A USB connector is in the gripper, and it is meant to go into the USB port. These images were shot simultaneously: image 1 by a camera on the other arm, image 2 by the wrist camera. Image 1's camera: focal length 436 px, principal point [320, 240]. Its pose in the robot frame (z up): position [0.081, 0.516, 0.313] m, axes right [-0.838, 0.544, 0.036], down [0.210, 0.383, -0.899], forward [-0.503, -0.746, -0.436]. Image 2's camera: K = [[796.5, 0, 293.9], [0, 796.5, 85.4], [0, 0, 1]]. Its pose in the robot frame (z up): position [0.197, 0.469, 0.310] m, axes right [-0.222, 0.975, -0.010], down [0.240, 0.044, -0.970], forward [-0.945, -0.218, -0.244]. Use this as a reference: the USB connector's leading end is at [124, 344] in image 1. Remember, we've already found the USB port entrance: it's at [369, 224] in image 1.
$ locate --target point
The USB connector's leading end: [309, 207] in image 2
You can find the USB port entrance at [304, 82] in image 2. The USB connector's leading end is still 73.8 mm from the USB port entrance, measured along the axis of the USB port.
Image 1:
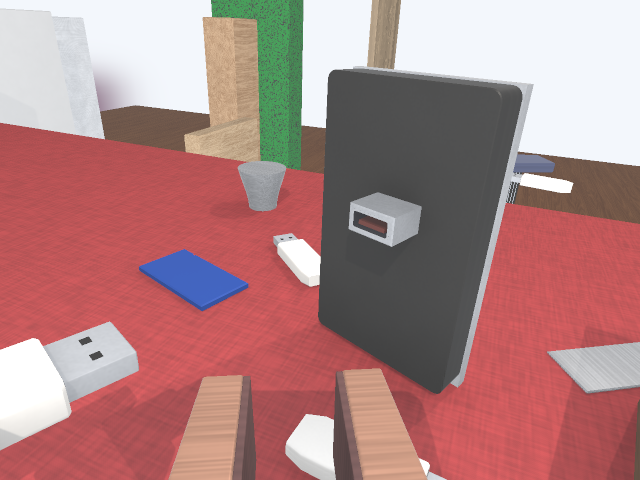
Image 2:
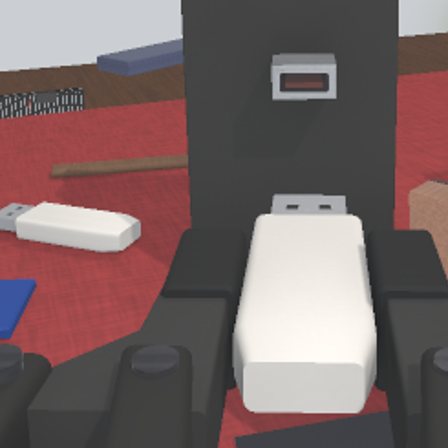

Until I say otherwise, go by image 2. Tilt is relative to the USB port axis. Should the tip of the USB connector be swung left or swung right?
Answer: It should be swung left.
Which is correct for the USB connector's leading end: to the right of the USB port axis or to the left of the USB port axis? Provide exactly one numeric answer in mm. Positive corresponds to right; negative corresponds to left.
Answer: 0
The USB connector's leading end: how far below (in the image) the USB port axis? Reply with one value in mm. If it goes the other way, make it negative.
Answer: 3
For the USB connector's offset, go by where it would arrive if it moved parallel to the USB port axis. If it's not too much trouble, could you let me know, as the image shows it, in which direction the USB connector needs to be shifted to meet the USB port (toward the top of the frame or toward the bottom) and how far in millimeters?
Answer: Toward the top of the frame, 3 mm
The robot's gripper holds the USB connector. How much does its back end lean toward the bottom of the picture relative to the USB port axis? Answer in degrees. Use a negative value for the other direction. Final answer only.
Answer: -1
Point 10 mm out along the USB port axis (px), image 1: [347, 233]
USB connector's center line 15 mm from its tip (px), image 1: [33, 382]
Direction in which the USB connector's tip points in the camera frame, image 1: [0.72, -0.26, 0.65]
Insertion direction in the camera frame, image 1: [0.70, -0.29, 0.66]
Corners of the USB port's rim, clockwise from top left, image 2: [279, 73], [328, 72], [328, 92], [279, 92]
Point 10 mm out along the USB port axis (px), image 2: [304, 92]
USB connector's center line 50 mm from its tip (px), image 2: [304, 381]
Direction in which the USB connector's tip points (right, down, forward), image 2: [0.03, -0.23, 0.97]
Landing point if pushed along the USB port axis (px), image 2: [303, 95]
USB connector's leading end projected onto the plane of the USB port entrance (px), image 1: [368, 234]
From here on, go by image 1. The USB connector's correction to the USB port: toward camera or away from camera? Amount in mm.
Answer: Toward camera, 2 mm.
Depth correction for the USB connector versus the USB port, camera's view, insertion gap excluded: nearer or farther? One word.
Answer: nearer
